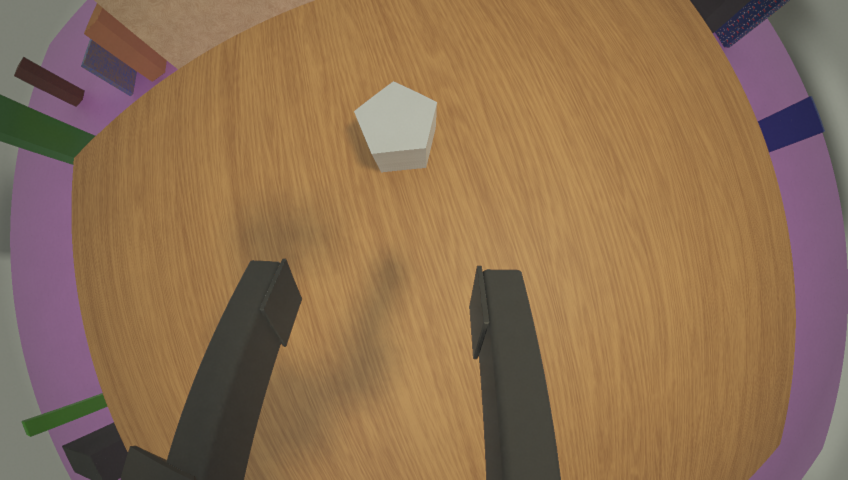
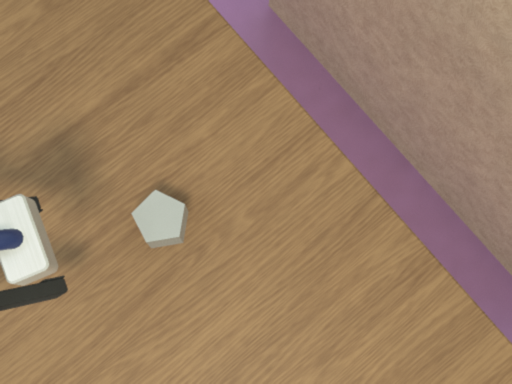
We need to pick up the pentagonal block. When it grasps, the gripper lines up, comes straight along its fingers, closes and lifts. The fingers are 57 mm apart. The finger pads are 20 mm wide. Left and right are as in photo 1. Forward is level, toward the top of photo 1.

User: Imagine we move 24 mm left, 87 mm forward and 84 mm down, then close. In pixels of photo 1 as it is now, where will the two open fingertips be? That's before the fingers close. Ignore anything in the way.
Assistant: [323, 135] and [411, 133]

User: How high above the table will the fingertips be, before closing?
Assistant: 23 mm

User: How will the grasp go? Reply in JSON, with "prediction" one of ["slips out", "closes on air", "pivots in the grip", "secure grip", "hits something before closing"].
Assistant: {"prediction": "hits something before closing"}

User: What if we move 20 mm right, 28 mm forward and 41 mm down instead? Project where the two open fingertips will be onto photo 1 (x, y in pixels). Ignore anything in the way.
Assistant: [376, 213] and [503, 217]

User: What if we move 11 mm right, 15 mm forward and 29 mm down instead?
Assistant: [348, 241] and [488, 245]
